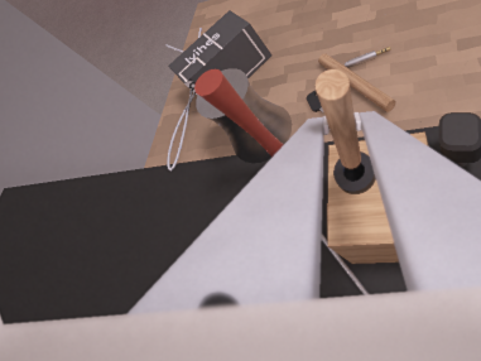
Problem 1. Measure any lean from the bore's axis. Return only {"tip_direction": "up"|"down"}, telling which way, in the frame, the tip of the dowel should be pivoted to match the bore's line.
{"tip_direction": "down"}

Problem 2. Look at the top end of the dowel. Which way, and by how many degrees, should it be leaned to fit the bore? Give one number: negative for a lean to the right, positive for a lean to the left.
+11°

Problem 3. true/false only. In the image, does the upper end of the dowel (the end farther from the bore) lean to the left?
false

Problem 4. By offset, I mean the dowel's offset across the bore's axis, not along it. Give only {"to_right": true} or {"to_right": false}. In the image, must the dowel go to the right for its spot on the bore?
{"to_right": false}

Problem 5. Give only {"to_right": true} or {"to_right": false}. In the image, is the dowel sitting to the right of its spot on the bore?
{"to_right": true}

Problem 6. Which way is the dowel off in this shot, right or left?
It's off to the right.
